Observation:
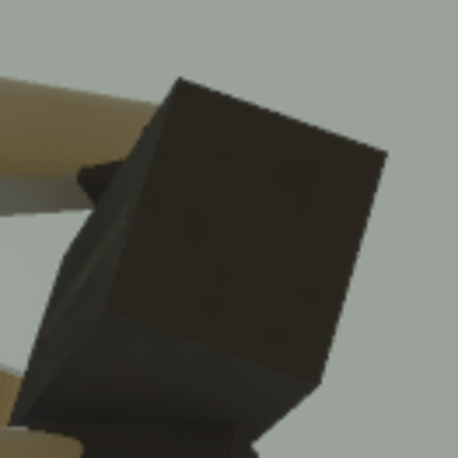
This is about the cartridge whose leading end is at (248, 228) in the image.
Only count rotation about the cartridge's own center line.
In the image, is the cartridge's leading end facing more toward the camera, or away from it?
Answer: Toward
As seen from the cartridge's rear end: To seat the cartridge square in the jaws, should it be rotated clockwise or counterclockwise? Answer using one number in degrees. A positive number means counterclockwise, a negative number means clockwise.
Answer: -7
